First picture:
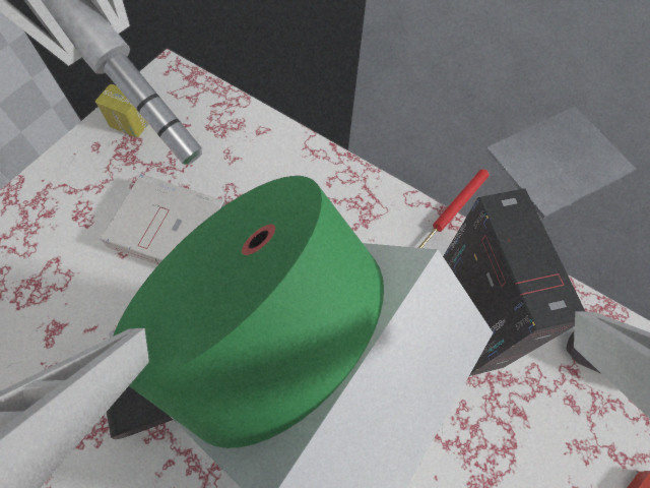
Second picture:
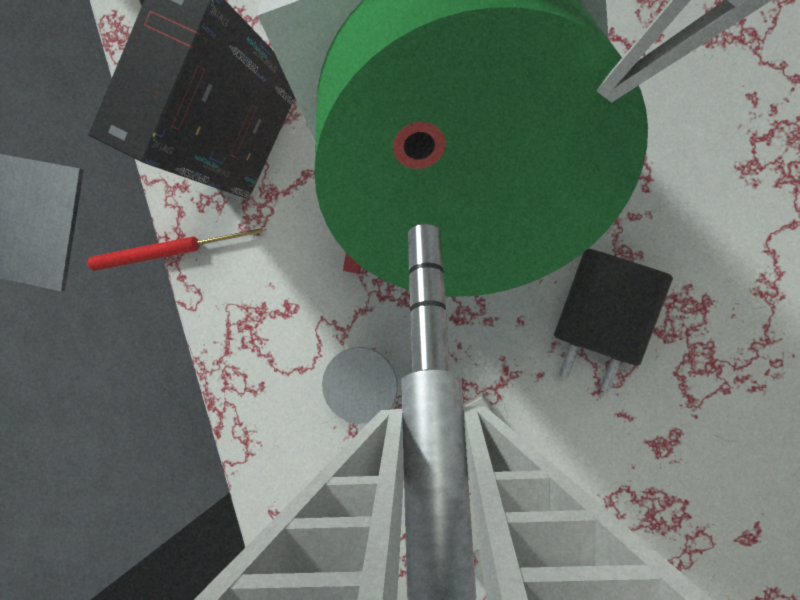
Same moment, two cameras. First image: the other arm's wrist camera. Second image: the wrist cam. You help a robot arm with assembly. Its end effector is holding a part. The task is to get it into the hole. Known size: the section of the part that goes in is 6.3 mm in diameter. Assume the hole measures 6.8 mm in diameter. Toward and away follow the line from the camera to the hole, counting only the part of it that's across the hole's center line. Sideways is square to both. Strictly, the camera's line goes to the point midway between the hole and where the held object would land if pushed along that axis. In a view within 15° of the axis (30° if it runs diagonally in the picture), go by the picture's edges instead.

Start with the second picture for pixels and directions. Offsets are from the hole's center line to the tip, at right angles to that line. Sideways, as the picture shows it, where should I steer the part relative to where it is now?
Further right
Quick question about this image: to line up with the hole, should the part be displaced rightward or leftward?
It should be displaced rightward.
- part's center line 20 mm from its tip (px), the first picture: (140, 93)
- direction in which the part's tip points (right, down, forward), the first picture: [0.62, 0.77, 0.15]
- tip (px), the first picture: (194, 159)
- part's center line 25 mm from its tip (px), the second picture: (430, 352)
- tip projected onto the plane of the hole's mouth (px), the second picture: (411, 153)
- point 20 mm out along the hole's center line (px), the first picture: (209, 184)
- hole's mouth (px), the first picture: (258, 239)
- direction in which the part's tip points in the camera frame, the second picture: [-0.02, -0.90, 0.43]
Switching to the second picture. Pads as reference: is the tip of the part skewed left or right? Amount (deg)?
0.0°
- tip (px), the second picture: (424, 229)
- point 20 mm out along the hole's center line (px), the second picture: (429, 200)
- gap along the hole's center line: 27 mm
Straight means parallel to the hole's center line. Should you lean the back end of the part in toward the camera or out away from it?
toward
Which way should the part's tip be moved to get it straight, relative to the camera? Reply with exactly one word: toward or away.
away
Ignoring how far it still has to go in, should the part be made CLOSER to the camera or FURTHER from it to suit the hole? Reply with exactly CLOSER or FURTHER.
CLOSER
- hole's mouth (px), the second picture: (419, 145)
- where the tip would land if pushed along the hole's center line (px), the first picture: (261, 233)
